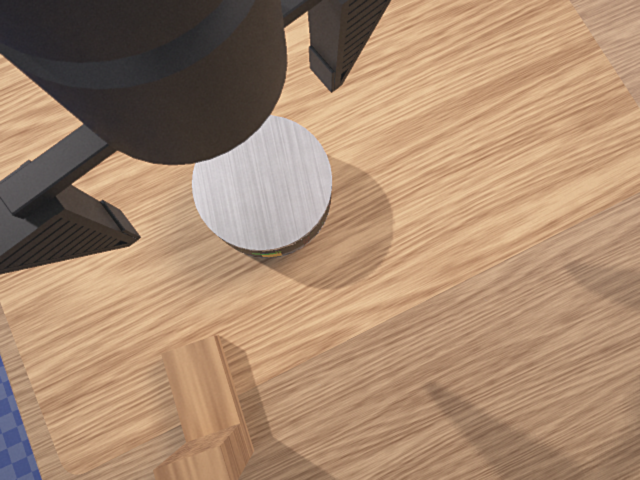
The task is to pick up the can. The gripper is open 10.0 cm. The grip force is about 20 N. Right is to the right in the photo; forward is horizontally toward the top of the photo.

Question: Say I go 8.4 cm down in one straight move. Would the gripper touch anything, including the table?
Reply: No.
